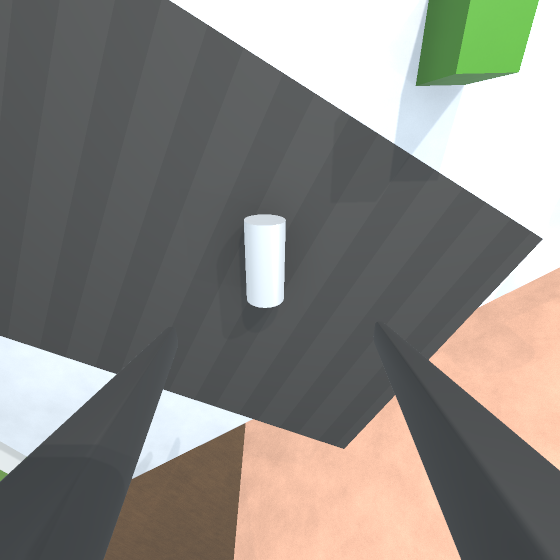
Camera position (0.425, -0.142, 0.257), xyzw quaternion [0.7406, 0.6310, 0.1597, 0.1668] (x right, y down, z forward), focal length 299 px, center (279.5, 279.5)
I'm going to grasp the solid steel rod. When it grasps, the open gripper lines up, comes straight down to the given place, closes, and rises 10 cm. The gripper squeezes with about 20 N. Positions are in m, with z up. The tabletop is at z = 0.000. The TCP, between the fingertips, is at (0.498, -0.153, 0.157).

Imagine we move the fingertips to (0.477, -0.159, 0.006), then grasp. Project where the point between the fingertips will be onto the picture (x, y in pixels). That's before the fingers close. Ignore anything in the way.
(262, 202)

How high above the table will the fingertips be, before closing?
0.006 m

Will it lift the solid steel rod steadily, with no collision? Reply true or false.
false

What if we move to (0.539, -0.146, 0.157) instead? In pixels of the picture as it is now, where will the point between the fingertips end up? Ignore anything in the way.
(304, 399)

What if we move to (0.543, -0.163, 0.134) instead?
(268, 374)

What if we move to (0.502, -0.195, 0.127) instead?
(194, 314)

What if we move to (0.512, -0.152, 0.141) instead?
(280, 334)
